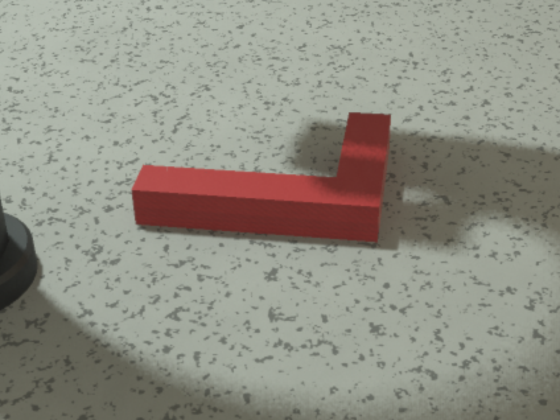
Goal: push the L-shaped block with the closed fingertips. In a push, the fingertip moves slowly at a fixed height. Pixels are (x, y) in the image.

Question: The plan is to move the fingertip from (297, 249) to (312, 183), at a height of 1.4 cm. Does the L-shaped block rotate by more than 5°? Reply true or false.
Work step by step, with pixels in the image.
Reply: In the image, it goes mostly up.
The center of mass is at (296, 187).
The push's line passes right of the center of mass.
Pushing up, right of the center of mass, turns it counterclockwise.
Answer: true
